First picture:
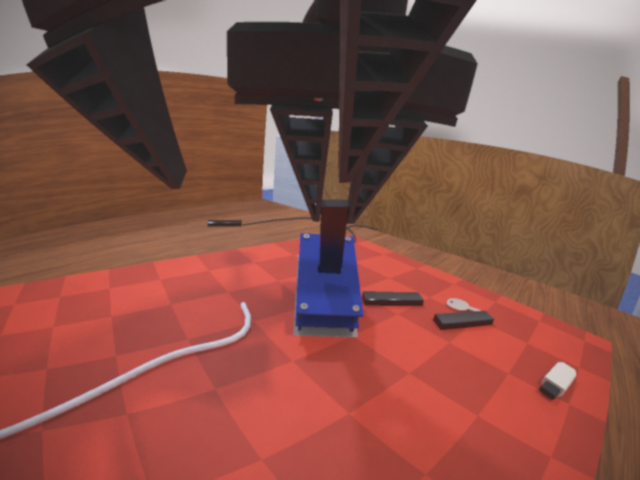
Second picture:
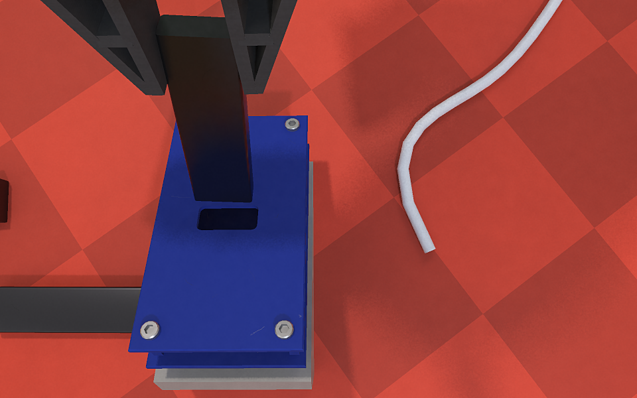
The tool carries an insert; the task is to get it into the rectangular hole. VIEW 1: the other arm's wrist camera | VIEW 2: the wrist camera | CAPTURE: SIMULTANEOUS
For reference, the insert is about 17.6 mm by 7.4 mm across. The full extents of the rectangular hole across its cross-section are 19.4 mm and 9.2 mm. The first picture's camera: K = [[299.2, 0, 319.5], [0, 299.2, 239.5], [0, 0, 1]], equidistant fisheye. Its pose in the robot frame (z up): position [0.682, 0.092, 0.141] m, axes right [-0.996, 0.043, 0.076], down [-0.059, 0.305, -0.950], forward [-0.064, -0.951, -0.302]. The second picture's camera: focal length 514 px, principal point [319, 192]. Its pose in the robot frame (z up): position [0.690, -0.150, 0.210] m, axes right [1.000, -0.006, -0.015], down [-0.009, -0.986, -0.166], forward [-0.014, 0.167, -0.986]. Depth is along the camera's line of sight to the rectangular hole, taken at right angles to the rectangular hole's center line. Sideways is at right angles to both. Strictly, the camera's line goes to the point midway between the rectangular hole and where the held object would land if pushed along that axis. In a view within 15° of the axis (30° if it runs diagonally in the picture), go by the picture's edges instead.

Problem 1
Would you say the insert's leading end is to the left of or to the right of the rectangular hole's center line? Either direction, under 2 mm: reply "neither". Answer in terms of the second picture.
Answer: neither
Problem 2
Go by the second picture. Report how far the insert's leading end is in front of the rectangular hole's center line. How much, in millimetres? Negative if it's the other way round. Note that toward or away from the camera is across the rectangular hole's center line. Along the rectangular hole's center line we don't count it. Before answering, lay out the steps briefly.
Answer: The second picture: tip at [224, 192], rectangular hole at [227, 217]
The first picture: tip at [330, 264], rectangular hole at [329, 269]
Let g be the gap along the axis, d the offset away from the second picture's camera, and s the offset to the right in the second picture
s ≈ 1.4 mm
In the second picture it looks 7.8 mm out along the axis: 0.54 g + 0.84 d - 0.01 s = 7.8
In the first picture it looks 3.9 mm out along the axis: 0.68 g - 0.64 d - 0.35 s = 3.9
Solving: g = 9.5 mm, d = 3.2 mm
Answer: -3.2
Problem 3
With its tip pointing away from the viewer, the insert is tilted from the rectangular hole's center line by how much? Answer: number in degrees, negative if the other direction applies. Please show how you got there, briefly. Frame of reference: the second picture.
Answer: Tip at [224, 192]
50 mm back along its center line: [204, 63]
If it were straight, that would be at [187, 71]
The difference has a component of 3.6 px away from the viewer
At about 2.94 px/mm, that's 3.6 / 2.94 = 1.2 mm
Its tail end leans asin(1.2 / 50) = 1° that way, so its tip points toward the viewer
Answer: -1
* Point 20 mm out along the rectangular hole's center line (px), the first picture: [332, 251]
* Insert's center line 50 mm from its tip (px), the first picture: [333, 215]
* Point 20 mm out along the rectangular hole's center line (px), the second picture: [216, 181]
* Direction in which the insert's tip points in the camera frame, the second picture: [-0.05, 0.60, 0.80]
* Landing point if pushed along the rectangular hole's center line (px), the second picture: [229, 208]
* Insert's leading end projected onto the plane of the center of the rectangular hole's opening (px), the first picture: [329, 272]
